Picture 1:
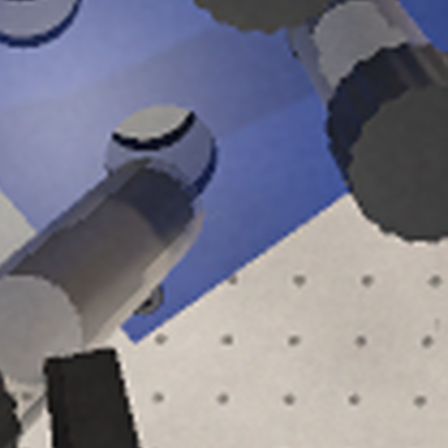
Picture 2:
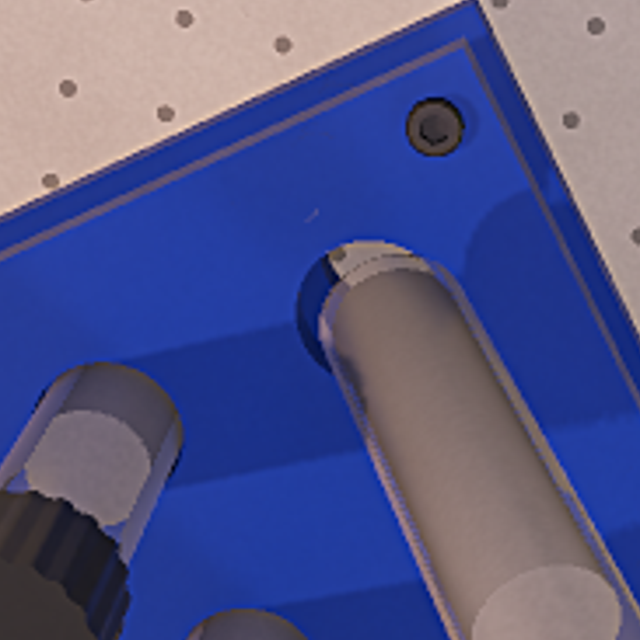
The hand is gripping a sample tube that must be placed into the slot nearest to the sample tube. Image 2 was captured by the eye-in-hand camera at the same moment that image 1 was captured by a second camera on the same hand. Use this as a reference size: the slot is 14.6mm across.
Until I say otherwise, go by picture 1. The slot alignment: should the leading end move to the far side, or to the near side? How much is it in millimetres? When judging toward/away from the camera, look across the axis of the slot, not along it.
Near side, 3 mm
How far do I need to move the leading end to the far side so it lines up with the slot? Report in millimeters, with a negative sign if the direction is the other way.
-3
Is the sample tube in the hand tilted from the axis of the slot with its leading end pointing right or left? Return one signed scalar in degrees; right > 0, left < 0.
17
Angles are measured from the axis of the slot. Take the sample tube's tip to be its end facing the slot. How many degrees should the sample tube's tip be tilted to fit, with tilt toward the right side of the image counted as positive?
-17°
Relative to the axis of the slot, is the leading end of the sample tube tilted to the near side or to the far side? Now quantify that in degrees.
Far side, 12 degrees
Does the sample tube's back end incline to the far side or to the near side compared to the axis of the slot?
Near side
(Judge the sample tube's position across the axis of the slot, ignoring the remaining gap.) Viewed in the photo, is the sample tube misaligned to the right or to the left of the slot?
Left
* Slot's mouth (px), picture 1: [161, 158]
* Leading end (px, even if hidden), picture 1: [151, 209]
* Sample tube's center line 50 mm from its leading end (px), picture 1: [28, 327]
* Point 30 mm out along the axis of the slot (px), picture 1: [183, 248]
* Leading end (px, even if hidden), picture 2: [391, 316]
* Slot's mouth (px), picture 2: [372, 314]
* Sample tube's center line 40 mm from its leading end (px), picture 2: [508, 552]
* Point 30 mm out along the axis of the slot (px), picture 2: [343, 420]
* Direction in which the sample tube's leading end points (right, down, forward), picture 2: [-0.31, -0.54, 0.78]
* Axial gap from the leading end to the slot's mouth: 10 mm
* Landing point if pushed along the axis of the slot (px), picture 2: [399, 286]
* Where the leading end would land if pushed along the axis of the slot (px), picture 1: [145, 182]
